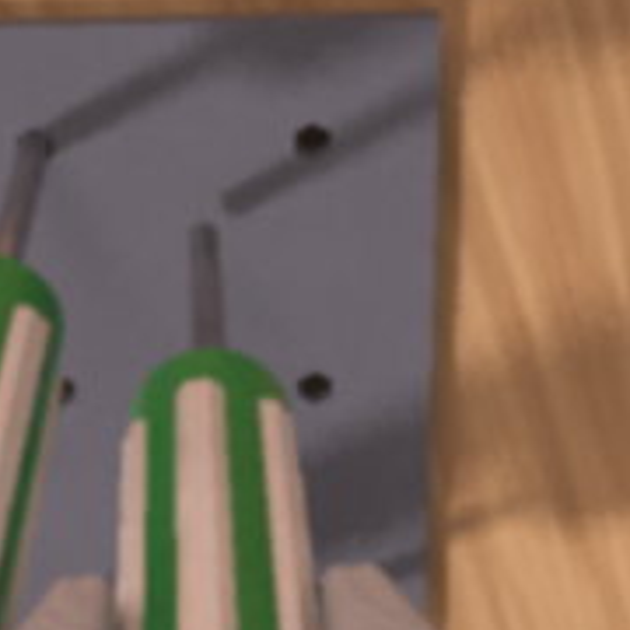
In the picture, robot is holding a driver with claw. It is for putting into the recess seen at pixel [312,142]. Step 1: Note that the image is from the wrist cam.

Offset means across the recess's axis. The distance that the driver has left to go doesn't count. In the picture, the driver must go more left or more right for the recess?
More right

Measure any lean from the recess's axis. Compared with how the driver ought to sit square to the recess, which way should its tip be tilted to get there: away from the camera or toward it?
Toward it

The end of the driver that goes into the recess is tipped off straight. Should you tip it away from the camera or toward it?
toward

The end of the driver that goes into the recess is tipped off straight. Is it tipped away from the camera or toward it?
away

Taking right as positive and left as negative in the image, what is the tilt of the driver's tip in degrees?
-3°

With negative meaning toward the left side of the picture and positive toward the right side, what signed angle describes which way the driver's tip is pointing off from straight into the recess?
-3°

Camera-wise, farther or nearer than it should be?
Farther
